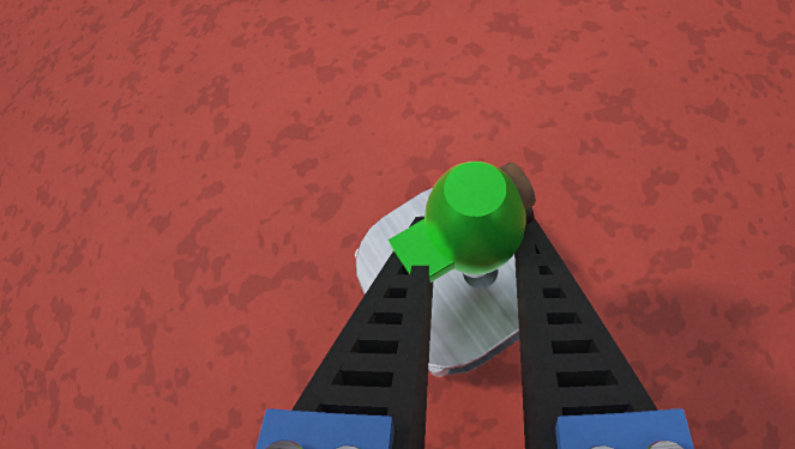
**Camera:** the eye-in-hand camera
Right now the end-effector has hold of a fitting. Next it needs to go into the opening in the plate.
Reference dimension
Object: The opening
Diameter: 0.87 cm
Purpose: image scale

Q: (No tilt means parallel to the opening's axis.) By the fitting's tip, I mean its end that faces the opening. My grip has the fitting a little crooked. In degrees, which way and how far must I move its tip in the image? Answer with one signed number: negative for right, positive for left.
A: -4°
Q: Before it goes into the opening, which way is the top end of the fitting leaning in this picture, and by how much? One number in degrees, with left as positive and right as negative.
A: -4°
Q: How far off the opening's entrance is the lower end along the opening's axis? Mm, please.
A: 8.8 mm
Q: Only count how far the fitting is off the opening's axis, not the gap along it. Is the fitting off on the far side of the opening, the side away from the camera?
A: No
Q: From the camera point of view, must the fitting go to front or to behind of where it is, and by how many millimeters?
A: To behind, 0.7 mm
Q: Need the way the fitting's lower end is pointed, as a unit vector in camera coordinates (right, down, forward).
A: [0.00, 0.44, 0.90]
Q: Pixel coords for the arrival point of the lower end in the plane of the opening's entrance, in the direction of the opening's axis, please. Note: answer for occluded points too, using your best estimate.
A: [477, 275]
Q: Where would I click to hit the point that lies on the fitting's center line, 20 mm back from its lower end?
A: [475, 226]
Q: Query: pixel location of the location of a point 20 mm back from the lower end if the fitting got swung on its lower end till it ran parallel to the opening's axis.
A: [468, 226]
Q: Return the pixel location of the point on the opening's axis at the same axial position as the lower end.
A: [478, 258]
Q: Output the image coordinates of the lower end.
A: [475, 262]
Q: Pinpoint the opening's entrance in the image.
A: [480, 271]
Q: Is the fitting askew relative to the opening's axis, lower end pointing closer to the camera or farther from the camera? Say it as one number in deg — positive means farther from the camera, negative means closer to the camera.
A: 1
